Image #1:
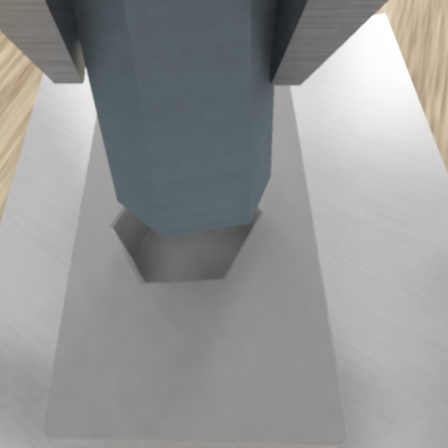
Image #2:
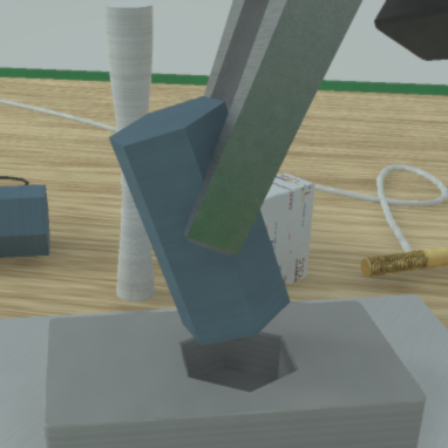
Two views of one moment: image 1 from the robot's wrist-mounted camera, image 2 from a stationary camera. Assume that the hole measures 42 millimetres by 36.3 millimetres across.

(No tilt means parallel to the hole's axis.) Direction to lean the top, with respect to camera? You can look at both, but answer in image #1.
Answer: Toward the camera.

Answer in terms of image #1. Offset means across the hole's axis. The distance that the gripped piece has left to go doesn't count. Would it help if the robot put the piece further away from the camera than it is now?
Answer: Yes

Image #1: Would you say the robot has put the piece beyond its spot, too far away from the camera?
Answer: No

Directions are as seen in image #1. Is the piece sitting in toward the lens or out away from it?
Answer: in

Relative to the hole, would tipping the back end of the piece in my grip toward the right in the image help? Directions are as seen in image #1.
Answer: No

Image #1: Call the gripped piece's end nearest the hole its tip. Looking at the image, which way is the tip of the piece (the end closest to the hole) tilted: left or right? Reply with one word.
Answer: left

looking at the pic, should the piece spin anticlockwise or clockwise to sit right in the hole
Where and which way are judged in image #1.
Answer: clockwise

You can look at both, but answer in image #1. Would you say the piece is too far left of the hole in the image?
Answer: No

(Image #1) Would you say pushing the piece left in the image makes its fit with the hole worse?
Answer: No

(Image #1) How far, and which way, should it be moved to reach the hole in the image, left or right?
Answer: 5.3 mm left
